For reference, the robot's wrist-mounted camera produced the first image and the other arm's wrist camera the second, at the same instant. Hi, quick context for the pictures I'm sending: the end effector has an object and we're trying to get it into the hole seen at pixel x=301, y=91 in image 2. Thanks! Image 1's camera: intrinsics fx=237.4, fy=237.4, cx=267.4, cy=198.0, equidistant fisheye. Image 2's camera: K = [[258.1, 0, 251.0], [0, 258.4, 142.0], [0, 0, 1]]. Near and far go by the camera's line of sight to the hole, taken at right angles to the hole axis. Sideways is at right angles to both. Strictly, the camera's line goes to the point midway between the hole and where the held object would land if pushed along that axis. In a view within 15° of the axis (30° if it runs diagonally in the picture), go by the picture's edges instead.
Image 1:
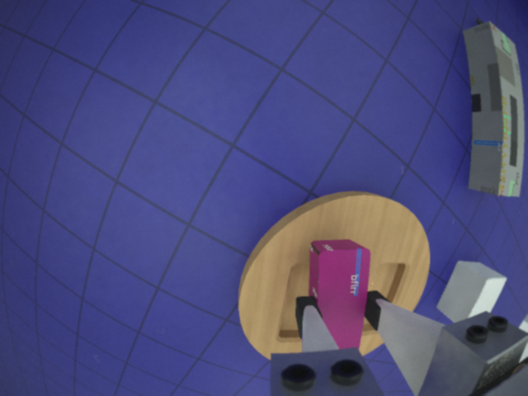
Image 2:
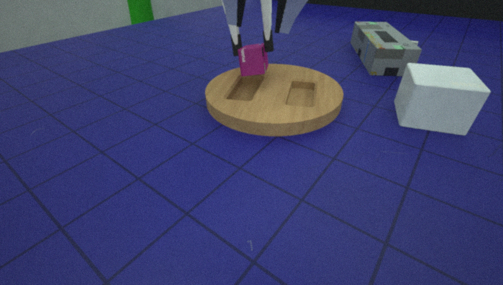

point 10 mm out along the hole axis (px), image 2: (302, 80)
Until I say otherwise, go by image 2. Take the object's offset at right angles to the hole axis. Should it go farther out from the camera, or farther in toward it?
Farther in toward the camera, 22.5 mm.
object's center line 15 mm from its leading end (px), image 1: (337, 303)
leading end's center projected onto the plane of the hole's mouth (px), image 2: (256, 79)
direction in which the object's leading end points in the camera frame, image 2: [0.13, 0.91, 0.40]
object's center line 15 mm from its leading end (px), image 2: (253, 53)
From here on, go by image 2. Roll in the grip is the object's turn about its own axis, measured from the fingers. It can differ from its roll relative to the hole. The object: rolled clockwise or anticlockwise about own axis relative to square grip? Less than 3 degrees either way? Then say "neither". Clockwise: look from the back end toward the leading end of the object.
neither
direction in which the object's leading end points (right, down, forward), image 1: [0.01, 0.00, 1.00]
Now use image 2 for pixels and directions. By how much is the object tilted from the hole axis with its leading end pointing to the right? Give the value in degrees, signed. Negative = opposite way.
8
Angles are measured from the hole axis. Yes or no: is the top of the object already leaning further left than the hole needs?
yes
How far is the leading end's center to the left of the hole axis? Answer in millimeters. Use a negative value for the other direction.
41.1
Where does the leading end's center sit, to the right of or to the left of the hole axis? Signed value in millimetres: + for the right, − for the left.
-41.1
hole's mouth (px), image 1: (382, 302)
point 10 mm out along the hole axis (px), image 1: (390, 311)
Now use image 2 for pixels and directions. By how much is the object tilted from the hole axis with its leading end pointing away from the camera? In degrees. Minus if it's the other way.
-12
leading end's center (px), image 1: (329, 290)
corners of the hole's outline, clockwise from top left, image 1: (381, 265), (408, 264), (382, 330), (355, 334)
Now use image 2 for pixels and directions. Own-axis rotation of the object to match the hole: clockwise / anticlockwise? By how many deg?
8 degrees clockwise
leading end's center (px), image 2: (255, 70)
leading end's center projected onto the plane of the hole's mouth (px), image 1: (323, 280)
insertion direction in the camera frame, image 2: [0.02, 0.80, 0.59]
